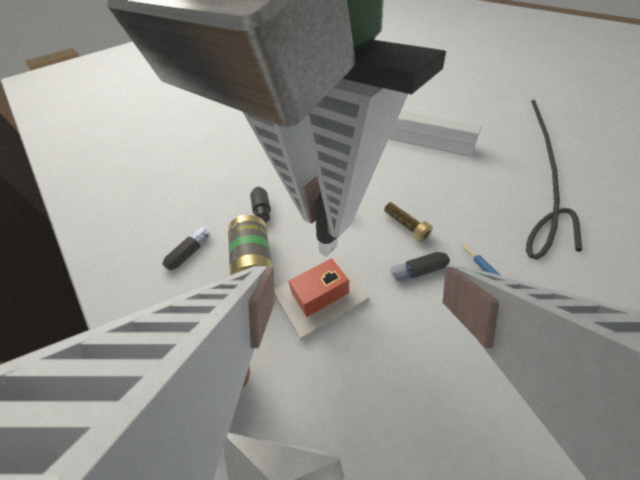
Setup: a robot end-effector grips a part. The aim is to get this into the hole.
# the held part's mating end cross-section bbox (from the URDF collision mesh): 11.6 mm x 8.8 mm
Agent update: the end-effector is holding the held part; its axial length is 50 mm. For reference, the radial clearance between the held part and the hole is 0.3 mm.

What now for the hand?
Tilt the part's back end 2° left, pivoting on its tip. Turn it 19° clockwise, as seen from its back end. Then slide it straight in.
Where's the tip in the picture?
[328, 249]
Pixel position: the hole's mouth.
[330, 278]
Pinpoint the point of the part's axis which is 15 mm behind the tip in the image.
[327, 235]
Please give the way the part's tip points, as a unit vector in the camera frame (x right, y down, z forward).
[0.03, 0.64, 0.77]
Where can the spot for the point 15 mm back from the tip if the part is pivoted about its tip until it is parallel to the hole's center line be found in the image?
[327, 235]
